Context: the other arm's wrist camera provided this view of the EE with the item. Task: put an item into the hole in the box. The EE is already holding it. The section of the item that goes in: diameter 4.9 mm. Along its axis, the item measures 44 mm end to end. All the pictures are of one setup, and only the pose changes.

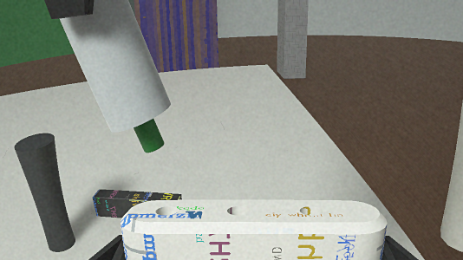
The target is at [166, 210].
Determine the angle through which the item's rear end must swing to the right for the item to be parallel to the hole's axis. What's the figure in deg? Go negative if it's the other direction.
19
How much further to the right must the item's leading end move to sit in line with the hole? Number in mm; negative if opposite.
1.7
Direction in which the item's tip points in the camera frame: [0.30, 0.79, 0.54]
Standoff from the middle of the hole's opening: 16.5 mm

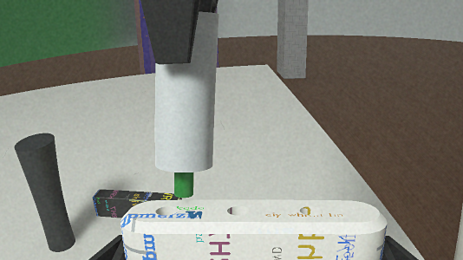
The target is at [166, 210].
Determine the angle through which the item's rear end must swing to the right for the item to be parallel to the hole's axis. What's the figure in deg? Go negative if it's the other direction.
-3
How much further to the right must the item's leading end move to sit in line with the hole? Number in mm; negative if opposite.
-4.4
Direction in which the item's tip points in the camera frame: [-0.06, 0.91, 0.40]
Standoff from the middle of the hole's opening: 1.4 mm

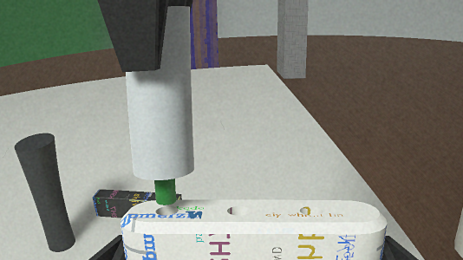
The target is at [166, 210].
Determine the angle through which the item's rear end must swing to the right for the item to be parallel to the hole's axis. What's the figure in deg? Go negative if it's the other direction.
0
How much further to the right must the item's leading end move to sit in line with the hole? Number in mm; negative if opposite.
0.0
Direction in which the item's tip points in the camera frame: [-0.01, 0.90, 0.44]
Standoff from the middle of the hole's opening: 2.4 mm

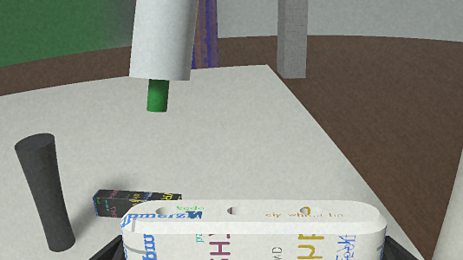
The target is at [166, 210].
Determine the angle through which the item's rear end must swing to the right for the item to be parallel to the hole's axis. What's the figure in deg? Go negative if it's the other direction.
-7
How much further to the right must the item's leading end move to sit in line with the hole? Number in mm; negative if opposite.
0.8
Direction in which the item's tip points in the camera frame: [-0.12, 0.92, 0.36]
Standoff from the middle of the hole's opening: 23.0 mm

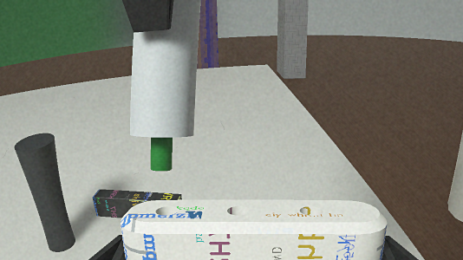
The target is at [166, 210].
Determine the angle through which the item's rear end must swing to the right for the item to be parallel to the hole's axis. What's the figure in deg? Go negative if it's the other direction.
-5
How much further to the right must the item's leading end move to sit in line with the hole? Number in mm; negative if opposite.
0.6
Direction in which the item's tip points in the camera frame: [-0.06, 0.96, 0.29]
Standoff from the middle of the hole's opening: 11.3 mm

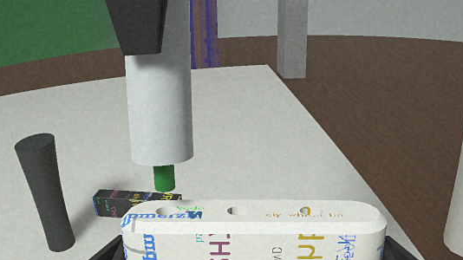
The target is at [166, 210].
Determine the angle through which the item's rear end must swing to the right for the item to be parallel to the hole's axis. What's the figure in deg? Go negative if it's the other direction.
0
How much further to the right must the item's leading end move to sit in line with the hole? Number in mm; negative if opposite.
0.0
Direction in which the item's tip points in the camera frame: [-0.01, 0.90, 0.44]
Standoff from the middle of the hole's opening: 5.6 mm

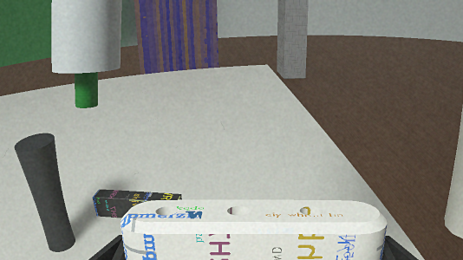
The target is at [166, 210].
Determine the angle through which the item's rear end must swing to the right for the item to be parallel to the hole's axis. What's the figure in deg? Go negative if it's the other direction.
-4
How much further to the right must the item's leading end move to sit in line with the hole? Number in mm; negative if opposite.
15.8
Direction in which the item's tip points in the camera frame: [-0.08, 0.89, 0.45]
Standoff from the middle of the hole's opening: 27.5 mm

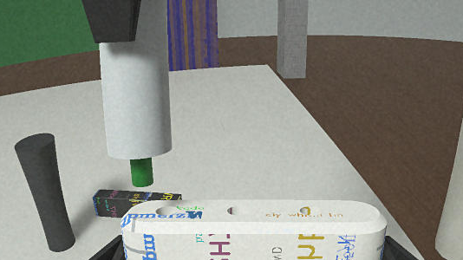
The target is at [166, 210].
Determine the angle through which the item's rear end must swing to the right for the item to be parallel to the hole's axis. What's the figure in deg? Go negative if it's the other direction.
0
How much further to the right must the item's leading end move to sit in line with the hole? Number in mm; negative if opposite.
5.0
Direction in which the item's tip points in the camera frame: [-0.01, 0.90, 0.44]
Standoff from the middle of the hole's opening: 8.6 mm
